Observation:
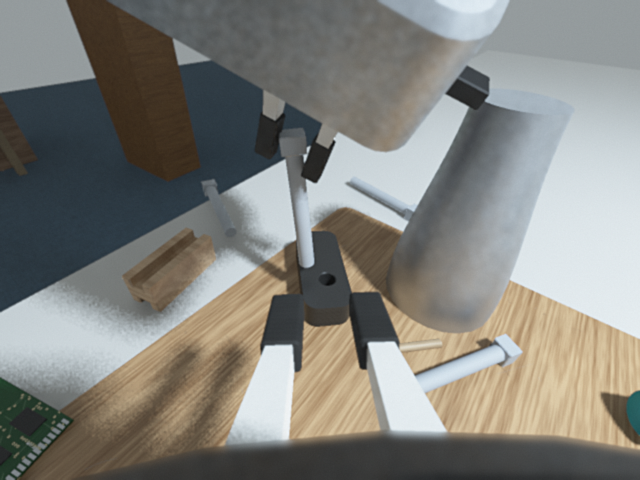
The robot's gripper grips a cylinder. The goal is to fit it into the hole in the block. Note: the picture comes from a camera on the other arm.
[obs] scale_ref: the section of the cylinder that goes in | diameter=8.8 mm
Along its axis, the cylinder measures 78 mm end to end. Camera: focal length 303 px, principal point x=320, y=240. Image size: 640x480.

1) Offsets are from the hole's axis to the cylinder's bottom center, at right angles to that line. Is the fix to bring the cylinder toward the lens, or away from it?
Toward the lens, 2.8 mm.

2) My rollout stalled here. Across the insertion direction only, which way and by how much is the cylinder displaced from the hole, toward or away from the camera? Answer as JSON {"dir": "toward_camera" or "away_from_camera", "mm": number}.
{"dir": "away_from_camera", "mm": 2.8}

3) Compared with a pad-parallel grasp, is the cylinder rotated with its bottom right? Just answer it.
Yes

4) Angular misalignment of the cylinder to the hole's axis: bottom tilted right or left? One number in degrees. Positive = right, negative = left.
+7

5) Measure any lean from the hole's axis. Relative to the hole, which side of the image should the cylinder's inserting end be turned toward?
Left
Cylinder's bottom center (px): x=306, y=262
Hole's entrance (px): x=327, y=278
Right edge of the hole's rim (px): x=335, y=279
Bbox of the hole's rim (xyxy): [318, 272, 335, 285]
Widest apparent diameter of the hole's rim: 17 px
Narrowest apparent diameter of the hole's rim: 12 px
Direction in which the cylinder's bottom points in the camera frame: [0.06, 0.79, 0.61]
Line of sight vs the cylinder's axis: 49 deg
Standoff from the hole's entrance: 10.2 mm
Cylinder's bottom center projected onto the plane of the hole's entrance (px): x=306, y=274
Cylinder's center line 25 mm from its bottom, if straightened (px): x=307, y=230
